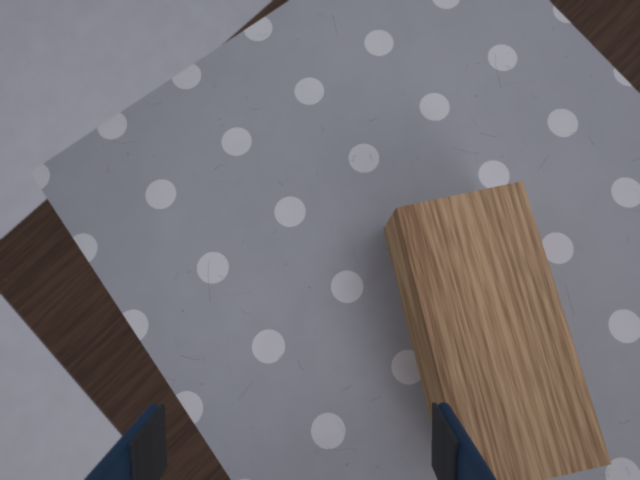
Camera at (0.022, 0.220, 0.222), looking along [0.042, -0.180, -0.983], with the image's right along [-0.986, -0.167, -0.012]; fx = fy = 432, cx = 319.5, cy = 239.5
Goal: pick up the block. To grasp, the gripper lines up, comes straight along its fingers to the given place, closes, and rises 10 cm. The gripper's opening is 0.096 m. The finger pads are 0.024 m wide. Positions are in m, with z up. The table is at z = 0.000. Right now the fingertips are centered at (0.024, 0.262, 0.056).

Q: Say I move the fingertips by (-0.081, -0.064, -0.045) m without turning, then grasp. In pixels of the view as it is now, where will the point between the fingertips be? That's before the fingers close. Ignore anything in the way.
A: (491, 301)

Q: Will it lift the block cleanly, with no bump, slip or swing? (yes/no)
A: yes

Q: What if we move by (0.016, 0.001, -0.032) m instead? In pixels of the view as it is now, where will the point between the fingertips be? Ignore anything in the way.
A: (266, 410)

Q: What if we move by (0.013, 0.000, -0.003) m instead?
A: (265, 426)
